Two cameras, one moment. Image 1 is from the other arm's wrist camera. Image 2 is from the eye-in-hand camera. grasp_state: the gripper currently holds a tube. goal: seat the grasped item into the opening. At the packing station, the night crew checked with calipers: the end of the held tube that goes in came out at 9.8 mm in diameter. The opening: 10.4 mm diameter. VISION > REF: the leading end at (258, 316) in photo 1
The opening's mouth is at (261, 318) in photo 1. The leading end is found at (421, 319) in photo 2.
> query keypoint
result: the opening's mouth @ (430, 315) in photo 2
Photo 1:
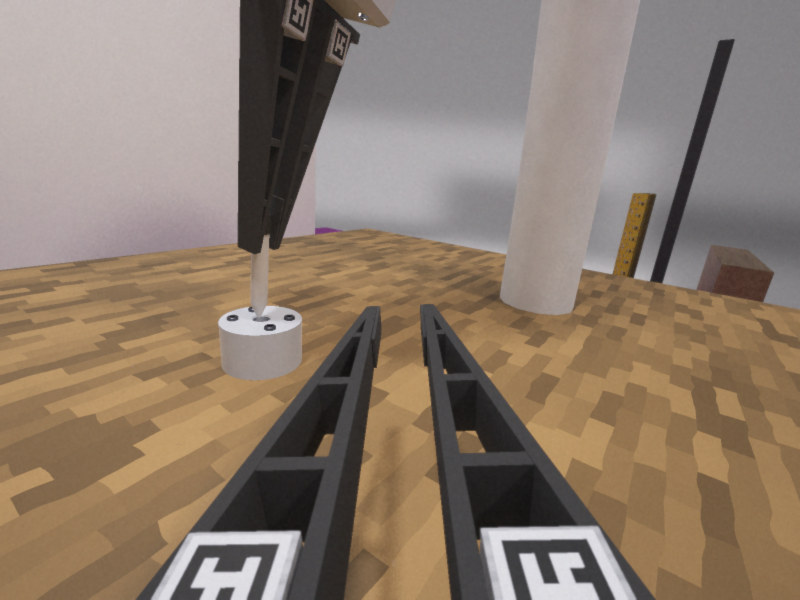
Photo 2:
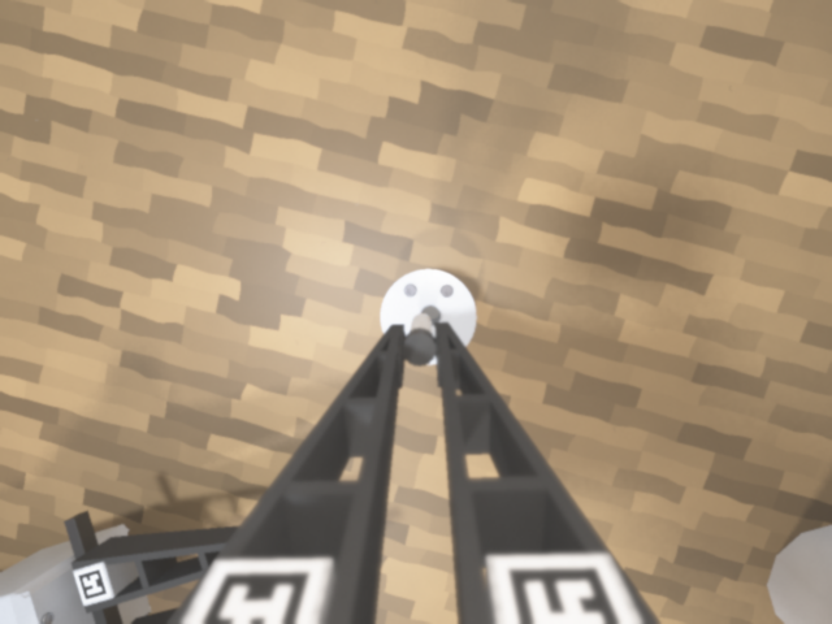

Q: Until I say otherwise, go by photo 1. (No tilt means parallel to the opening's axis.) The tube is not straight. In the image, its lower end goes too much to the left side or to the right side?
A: left

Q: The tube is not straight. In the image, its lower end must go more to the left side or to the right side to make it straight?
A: right

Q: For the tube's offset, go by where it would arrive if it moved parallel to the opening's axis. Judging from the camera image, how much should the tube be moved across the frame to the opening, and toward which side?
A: 2 mm toward the right

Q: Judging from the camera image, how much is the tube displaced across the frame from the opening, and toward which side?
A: 2 mm toward the left

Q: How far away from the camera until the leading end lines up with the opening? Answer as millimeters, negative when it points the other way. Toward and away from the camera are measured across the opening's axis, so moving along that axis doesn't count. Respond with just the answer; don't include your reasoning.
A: 4

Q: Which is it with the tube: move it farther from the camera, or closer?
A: Move it farther from the camera, 4 mm.
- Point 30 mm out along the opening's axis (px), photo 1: (260, 272)
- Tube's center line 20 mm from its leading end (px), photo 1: (259, 285)
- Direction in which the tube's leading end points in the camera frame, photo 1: [-0.12, 0.95, 0.29]
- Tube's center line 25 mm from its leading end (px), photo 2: (420, 329)
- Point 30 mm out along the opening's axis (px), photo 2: (429, 324)
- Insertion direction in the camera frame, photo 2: [0.06, -0.11, 0.99]
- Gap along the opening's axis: 3 mm
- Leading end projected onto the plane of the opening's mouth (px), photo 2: (422, 319)
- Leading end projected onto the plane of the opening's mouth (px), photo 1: (258, 321)
